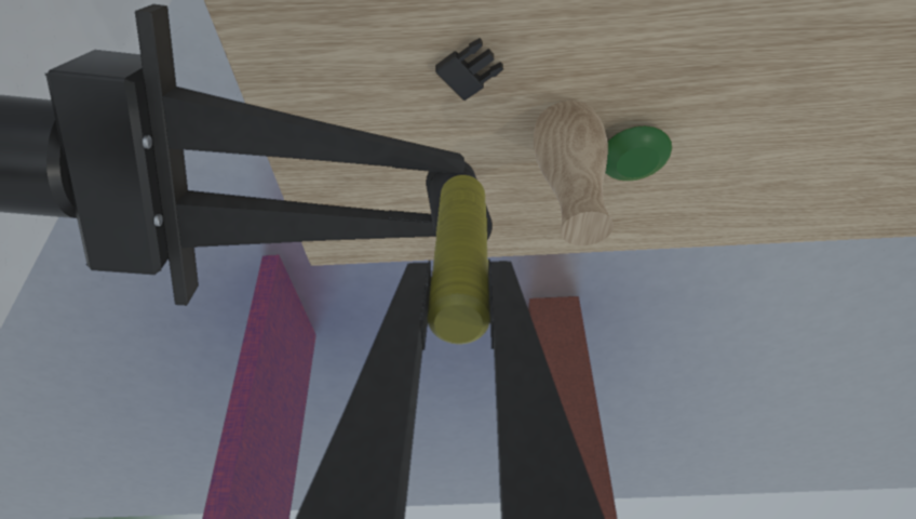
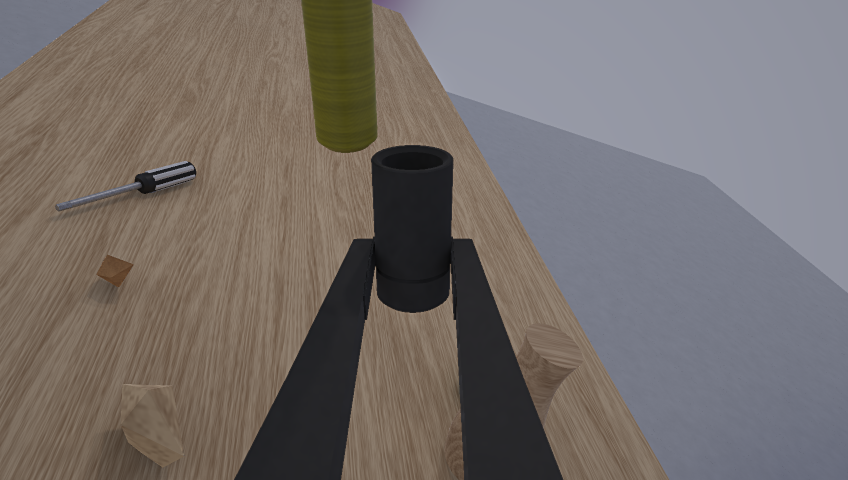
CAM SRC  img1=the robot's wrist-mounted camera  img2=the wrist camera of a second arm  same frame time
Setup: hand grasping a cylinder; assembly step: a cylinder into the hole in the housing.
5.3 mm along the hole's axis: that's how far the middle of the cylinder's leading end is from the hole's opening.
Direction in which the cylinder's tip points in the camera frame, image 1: [0.02, -0.52, 0.85]
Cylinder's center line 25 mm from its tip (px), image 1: (462, 224)
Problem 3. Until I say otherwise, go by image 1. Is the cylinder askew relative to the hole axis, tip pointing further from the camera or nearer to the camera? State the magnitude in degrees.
3° further
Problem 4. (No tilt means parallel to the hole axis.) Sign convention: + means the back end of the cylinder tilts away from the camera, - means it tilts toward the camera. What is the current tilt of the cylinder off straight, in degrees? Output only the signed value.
-3
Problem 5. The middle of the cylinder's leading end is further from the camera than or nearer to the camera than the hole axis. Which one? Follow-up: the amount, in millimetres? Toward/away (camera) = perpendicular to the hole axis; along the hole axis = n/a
18 mm nearer
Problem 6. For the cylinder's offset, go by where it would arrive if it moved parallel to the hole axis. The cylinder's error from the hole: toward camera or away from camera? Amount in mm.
Toward camera, 18 mm.
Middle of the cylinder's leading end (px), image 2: (347, 142)
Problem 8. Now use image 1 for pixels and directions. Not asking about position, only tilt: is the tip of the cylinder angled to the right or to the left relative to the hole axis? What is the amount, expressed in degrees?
8° right
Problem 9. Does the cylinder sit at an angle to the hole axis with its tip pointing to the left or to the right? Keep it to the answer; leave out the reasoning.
Right
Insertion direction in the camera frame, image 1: [-0.12, -0.52, 0.84]
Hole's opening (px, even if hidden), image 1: (463, 228)
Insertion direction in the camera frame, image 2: [0.00, 0.89, 0.46]
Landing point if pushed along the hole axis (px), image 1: (461, 187)
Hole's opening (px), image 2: (412, 157)
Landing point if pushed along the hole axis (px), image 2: (348, 160)
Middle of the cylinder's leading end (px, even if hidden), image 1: (463, 193)
